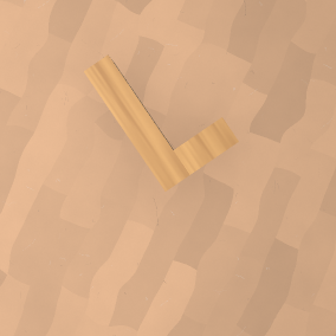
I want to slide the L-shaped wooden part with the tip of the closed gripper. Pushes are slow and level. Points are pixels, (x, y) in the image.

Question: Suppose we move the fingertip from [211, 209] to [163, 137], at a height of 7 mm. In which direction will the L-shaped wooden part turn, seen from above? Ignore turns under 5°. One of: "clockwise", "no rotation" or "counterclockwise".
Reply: no rotation

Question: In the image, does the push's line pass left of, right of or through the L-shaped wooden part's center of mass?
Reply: Through it

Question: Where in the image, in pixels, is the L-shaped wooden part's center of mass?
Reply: [158, 131]
